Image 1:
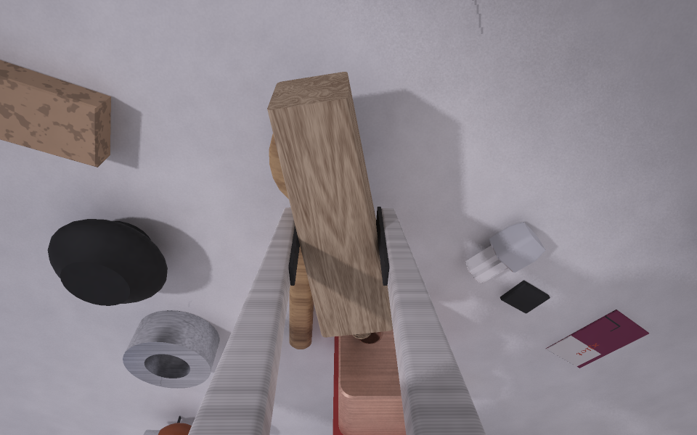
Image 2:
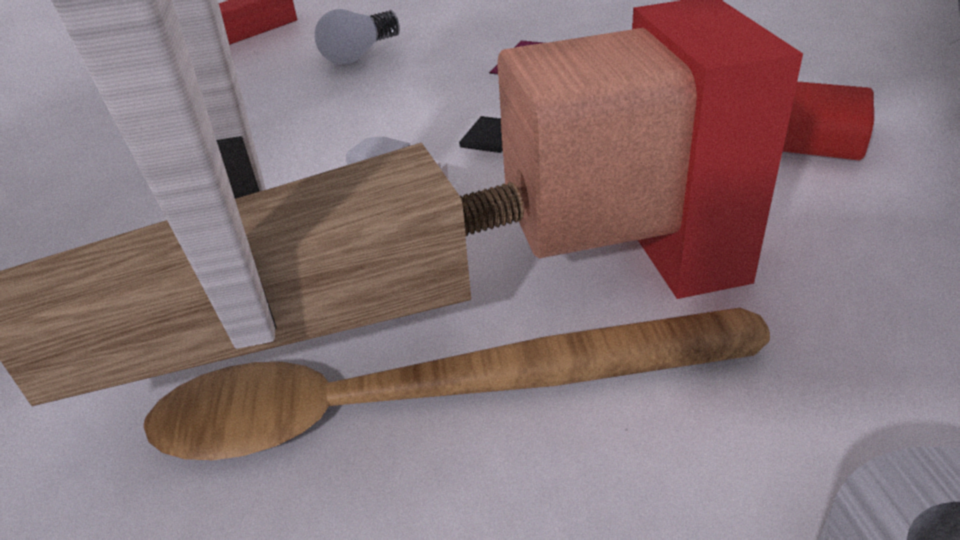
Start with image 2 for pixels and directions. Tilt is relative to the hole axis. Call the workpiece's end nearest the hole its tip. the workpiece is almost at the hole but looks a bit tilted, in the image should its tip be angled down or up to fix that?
its tip should be angled down.
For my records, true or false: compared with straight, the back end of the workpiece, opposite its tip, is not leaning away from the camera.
True
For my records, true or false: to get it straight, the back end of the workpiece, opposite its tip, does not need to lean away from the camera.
False
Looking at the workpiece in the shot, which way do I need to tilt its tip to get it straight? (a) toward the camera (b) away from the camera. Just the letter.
a
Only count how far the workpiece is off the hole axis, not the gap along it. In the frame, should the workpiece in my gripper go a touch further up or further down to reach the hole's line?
up
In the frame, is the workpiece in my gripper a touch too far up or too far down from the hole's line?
down
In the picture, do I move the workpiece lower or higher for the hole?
Move it higher in the picture.
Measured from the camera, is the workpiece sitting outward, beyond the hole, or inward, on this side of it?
Inward
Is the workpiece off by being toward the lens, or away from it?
Toward the lens, 3.4 mm.
